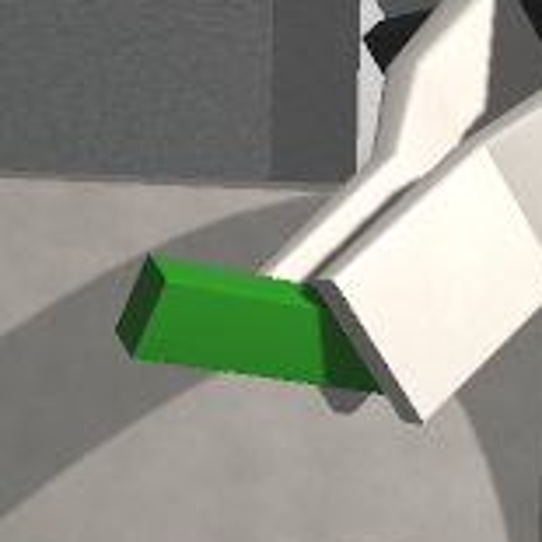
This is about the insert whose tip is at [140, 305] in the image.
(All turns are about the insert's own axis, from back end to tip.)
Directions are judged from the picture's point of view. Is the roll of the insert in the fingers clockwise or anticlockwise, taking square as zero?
Clockwise
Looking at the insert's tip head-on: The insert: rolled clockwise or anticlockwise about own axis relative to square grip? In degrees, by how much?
Clockwise, 31 degrees
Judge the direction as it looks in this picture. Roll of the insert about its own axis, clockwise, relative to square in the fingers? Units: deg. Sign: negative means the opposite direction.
31
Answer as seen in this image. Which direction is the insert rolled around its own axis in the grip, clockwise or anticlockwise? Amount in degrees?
Clockwise, 31 degrees
